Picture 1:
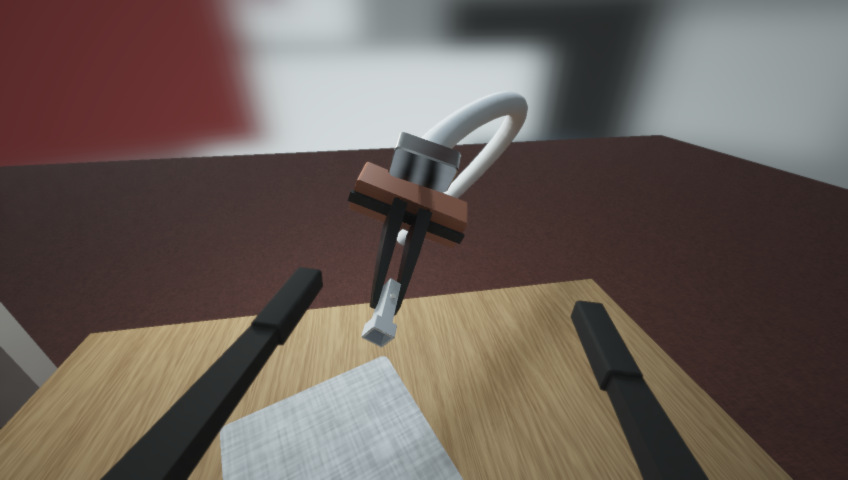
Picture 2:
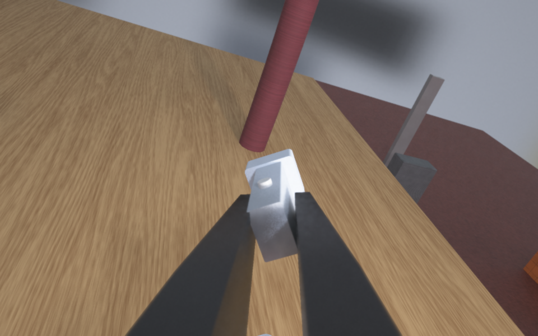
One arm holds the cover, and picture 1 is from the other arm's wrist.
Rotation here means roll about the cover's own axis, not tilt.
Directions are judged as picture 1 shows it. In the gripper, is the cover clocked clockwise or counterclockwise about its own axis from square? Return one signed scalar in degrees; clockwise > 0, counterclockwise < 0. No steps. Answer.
15.1
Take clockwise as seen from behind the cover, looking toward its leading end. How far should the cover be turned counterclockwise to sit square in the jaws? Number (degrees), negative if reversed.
-15.1
